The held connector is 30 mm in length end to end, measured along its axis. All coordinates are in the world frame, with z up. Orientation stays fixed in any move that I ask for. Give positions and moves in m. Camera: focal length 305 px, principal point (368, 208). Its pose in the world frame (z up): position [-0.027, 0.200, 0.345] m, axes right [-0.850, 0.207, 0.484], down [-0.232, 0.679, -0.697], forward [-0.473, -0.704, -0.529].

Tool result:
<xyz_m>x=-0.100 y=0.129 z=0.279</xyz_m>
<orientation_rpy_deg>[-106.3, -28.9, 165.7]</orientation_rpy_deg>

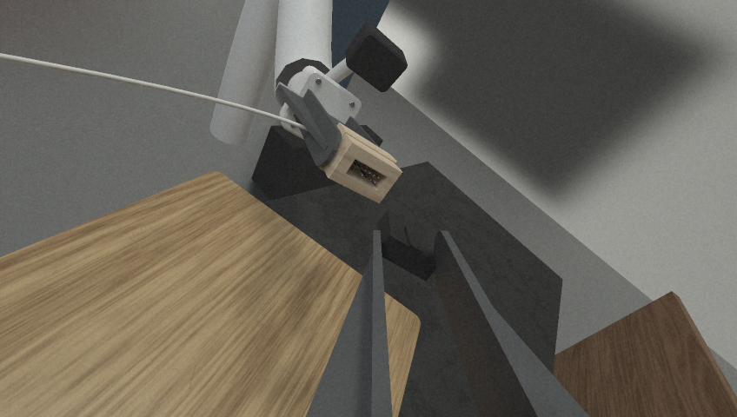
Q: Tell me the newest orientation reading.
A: [-106.3, -28.9, 165.7]
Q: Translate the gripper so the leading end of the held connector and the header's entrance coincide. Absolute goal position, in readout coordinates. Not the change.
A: x=-0.089 y=0.096 z=0.280
